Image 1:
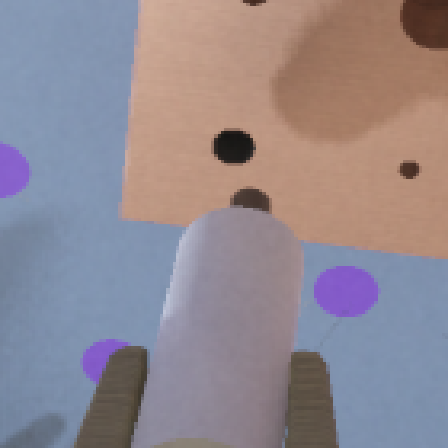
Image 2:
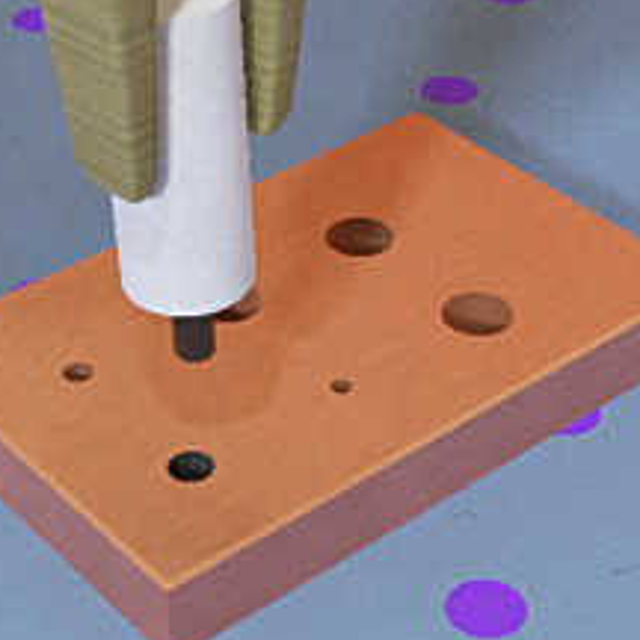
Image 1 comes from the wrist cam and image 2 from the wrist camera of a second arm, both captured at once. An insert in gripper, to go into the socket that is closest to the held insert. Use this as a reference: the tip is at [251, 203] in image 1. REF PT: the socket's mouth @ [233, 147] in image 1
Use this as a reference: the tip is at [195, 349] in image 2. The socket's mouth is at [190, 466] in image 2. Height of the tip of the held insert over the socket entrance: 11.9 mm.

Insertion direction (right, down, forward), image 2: [0.00, 0.78, 0.63]
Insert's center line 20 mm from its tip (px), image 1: [226, 341]
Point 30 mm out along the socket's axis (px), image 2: [175, 203]
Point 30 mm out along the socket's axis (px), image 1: [205, 339]
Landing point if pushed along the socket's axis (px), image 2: [200, 446]

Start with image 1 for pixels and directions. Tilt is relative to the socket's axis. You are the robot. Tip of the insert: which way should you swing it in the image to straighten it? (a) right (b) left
b

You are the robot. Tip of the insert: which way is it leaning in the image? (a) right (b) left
a

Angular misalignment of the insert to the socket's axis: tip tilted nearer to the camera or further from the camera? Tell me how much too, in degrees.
0°

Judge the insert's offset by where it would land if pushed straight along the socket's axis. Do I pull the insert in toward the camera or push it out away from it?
Push it out away from the camera, 1.8 mm.

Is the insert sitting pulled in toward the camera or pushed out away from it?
Pulled in toward the camera, 1.8 mm.
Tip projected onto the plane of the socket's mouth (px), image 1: [259, 136]
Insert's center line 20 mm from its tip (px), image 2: [179, 169]
